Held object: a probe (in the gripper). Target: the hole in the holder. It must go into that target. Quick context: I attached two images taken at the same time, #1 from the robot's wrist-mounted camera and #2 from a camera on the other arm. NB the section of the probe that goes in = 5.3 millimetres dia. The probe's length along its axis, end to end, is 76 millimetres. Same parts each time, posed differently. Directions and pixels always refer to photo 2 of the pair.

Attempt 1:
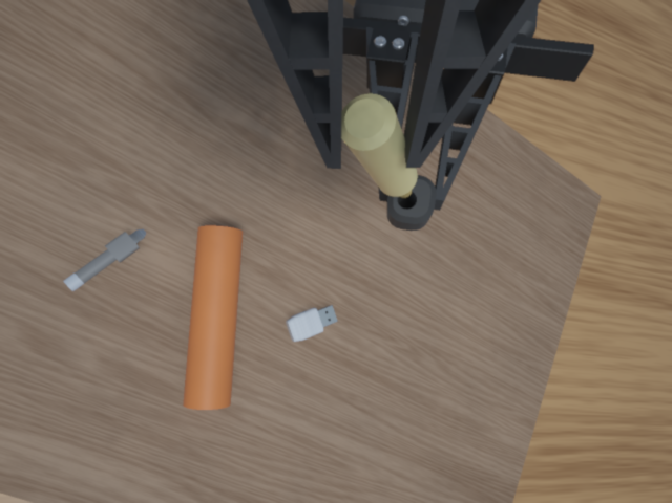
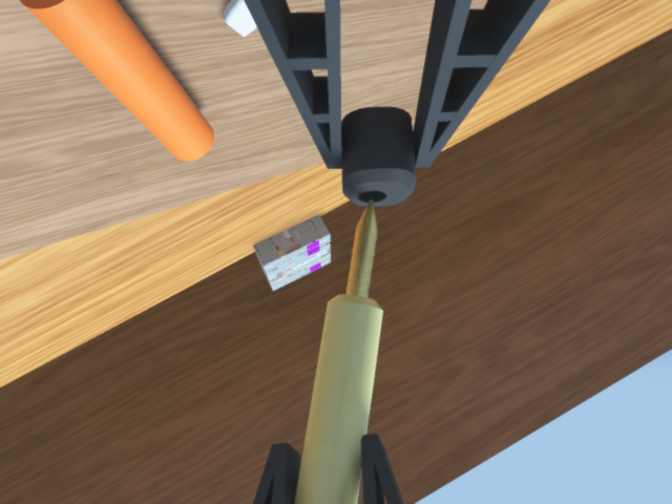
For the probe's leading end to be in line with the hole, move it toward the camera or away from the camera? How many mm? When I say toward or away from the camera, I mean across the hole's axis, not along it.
1.4 mm away
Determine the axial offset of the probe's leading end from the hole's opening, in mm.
1.4

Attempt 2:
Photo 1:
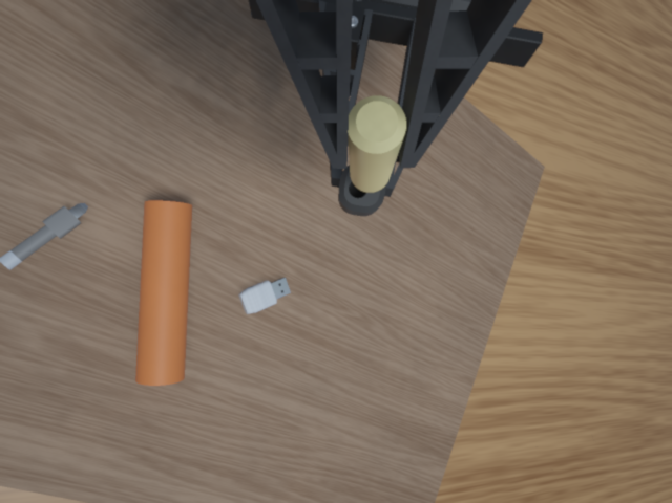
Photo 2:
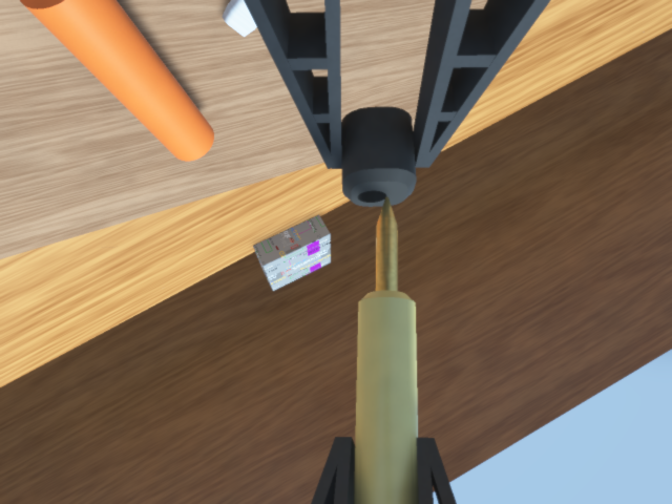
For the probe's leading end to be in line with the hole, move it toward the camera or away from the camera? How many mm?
0.3 mm away
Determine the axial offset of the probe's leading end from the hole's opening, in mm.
0.6

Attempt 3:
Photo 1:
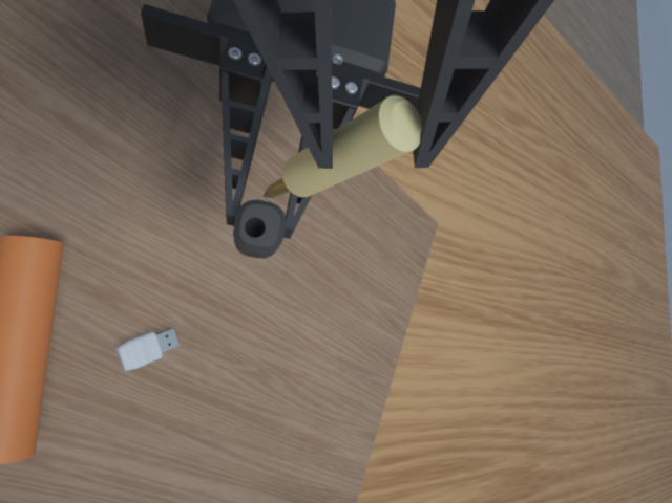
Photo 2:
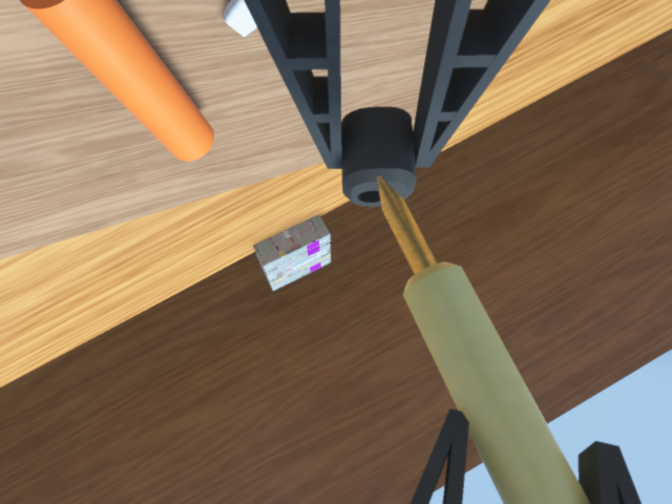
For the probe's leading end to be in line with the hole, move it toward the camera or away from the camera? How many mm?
12.0 mm away
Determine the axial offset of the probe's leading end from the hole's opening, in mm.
0.3
